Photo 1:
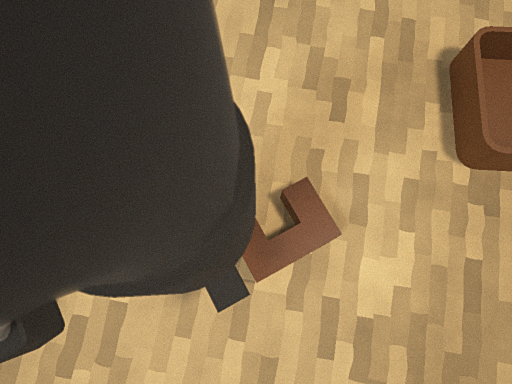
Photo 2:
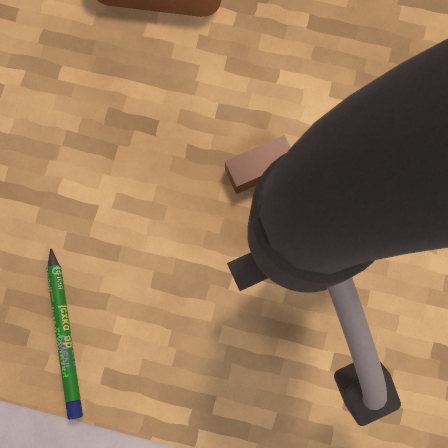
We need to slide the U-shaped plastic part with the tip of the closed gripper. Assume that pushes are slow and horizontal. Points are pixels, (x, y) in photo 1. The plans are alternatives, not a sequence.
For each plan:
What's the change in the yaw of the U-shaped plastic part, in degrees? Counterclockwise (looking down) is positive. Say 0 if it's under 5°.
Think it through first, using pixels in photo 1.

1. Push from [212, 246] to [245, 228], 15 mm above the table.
Center of mass: [283, 233]
Looking along the push, its line passes 18 mm left of the center of mass.
Pushing on the left turns it clockwise.
Answer: -10

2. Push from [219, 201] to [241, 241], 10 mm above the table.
Center of mass: [283, 233]
Looking along the push, its line passes 31 mm right of the center of mass.
Pushing on the right turns it counterclockwise.
Answer: 22
